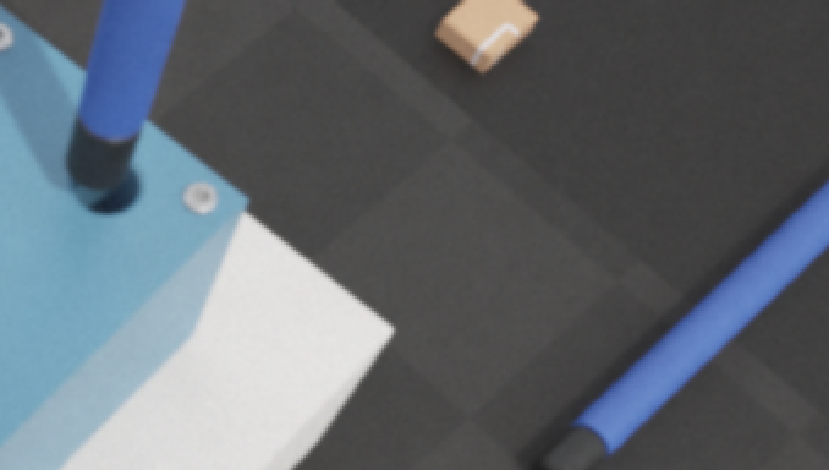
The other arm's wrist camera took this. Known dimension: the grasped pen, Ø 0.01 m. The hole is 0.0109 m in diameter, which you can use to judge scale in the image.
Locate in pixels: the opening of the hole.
[106, 182]
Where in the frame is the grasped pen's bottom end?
[96, 167]
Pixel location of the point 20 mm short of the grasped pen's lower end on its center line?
[121, 79]
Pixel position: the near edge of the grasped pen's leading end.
[91, 188]
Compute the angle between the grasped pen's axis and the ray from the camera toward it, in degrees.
38
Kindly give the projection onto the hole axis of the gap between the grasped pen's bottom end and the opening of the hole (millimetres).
6.4
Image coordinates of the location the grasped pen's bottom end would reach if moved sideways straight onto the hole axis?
[111, 158]
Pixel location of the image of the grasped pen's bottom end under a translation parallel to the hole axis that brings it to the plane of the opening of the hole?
[91, 190]
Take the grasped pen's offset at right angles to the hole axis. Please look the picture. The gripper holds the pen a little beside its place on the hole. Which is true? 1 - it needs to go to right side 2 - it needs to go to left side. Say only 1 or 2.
1
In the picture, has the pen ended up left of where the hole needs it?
Yes
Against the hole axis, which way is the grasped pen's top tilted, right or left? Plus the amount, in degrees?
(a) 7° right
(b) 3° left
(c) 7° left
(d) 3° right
d
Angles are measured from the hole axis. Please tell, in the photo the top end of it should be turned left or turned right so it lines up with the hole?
left
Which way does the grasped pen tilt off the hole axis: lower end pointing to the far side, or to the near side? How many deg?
3° to the near side
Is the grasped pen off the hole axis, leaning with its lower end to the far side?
no
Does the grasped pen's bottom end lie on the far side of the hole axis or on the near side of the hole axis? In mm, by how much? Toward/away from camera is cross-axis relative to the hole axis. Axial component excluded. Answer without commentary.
2.0 mm to the near side
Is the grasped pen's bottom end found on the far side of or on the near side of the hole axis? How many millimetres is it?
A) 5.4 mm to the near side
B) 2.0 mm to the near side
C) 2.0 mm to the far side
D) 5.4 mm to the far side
B
